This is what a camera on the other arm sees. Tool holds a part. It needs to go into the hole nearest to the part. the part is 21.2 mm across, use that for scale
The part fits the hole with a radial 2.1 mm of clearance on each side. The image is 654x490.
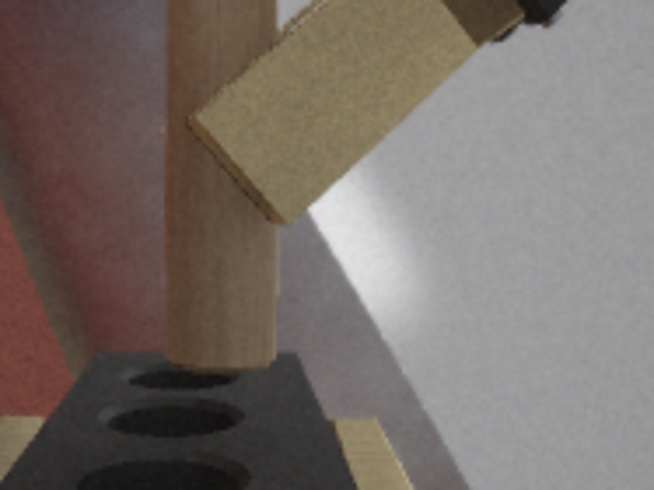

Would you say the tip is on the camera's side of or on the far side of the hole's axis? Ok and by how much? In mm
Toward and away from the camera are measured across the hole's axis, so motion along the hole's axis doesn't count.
Hard to tell from this view: probably between 5.0 mm to the camera's side and 6.0 mm to the far side. I'd look again from closer, or from another side.
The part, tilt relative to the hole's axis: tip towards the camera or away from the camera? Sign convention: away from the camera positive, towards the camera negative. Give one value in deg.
-0.1
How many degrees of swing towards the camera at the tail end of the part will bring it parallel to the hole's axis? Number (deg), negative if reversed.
0.1
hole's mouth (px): [171, 415]
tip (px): [221, 362]
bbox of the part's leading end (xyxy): [173, 353, 269, 373]
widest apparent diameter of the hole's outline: 129 px
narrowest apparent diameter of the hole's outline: 35 px
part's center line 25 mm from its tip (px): [221, 232]
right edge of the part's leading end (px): [269, 362]
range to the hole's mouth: 16.1 cm
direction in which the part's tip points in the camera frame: [0.00, 1.00, 0.04]
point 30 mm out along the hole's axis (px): [170, 263]
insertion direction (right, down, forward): [0.00, 1.00, 0.04]
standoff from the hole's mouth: 11.2 mm
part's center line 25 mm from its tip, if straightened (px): [221, 232]
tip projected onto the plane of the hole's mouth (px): [221, 419]
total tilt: 0.1 degrees
